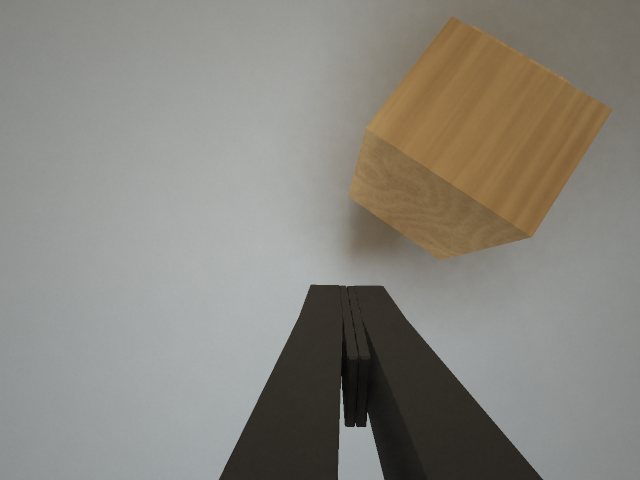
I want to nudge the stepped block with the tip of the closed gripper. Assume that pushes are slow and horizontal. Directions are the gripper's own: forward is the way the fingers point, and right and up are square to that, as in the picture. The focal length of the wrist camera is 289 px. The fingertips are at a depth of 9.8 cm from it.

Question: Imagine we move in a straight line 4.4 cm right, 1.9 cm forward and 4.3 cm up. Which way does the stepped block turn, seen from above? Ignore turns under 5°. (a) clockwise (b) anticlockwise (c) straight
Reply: b

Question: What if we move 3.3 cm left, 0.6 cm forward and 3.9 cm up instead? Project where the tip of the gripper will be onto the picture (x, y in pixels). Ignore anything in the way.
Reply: (248, 193)
